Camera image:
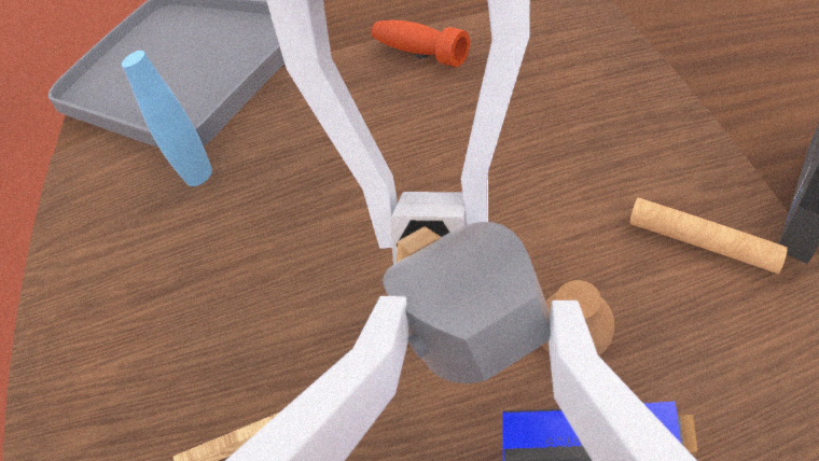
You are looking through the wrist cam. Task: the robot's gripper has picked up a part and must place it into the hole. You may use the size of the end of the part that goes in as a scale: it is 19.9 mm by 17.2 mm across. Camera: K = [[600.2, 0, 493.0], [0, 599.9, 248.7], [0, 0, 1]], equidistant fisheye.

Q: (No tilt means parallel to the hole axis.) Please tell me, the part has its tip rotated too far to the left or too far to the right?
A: Too far to the left.

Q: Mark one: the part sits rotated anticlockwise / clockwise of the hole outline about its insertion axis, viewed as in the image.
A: anticlockwise

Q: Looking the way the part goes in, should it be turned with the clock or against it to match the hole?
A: With it

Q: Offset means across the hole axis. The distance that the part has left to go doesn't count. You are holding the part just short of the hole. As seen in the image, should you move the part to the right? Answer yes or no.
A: Yes

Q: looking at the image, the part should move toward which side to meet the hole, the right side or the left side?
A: the right side

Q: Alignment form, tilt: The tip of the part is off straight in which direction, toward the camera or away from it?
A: The tip is off straight by 14° away from the camera.

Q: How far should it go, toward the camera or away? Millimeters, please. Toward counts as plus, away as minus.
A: +1.4 mm

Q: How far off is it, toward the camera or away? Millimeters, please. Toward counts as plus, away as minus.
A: -1.4 mm
